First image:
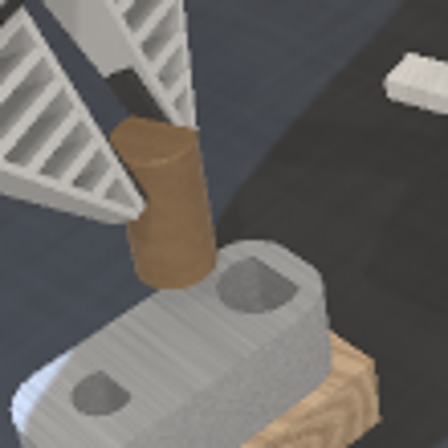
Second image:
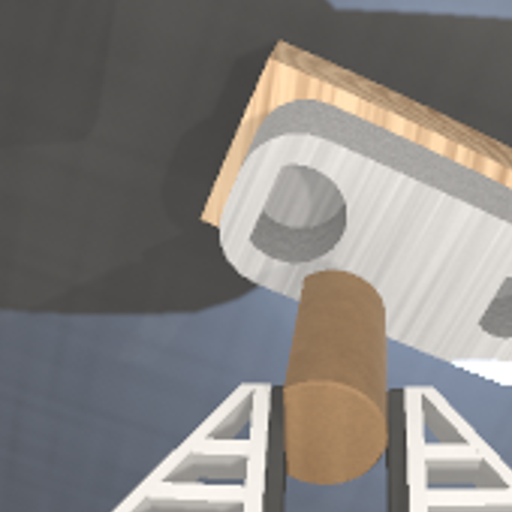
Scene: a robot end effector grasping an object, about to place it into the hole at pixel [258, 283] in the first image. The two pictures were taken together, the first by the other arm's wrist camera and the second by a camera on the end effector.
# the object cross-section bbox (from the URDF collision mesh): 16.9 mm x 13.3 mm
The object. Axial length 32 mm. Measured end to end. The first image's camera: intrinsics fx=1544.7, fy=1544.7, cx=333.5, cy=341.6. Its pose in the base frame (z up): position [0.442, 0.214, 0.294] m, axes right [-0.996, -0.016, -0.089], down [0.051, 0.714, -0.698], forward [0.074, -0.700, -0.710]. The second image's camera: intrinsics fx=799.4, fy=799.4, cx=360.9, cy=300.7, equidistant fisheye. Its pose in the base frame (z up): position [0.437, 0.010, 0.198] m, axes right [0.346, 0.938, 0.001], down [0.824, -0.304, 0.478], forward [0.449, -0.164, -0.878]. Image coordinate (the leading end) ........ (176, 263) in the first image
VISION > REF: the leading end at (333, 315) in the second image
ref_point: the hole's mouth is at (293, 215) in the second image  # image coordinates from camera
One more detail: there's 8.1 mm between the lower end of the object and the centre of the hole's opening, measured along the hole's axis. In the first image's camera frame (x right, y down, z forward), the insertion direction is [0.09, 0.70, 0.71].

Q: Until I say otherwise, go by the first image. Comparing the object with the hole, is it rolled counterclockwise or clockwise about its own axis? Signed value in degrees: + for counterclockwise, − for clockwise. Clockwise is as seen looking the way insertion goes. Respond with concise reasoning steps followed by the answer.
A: Across its leading end, its midline runs from (142, 254) to (211, 271)
Matched to the hole, that would run from (152, 245) to (201, 280)
So it's rolled about 24° counterclockwise
=> 24
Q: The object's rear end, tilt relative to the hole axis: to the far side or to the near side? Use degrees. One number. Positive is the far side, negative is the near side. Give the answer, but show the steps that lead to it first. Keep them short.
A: Leading end at (176, 263)
30 mm back along its center line: (153, 144)
If it were straight, that would be at (151, 146)
The difference has a component of 1.2 px to the far side
At about 3.22 px/mm, that's 1.2 / 3.22 = 0.4 mm
Its rear end leans asin(0.4 / 30) = 1° that way, so its leading end points to the near side
=> 1
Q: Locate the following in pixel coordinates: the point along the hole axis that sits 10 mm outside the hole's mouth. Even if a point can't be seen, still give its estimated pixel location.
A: (252, 247)
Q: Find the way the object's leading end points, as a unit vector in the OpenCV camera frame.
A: [0.07, 0.71, 0.70]
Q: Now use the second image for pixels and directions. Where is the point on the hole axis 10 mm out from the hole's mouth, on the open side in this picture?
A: (288, 240)
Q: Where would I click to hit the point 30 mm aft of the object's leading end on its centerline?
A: (322, 427)
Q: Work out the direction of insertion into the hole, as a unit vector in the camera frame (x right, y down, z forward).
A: [0.00, -0.48, 0.88]
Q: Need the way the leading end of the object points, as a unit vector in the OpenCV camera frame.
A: [0.02, -0.47, 0.88]
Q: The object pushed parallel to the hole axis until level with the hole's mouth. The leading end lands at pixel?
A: (335, 292)
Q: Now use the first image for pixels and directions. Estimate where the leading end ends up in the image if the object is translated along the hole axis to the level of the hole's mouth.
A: (182, 292)
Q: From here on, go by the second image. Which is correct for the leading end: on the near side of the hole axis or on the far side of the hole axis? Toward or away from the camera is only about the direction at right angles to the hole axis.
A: far side
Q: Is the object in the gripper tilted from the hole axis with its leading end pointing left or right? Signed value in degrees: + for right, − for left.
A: 1
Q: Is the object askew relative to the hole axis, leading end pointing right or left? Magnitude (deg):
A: right, 1°
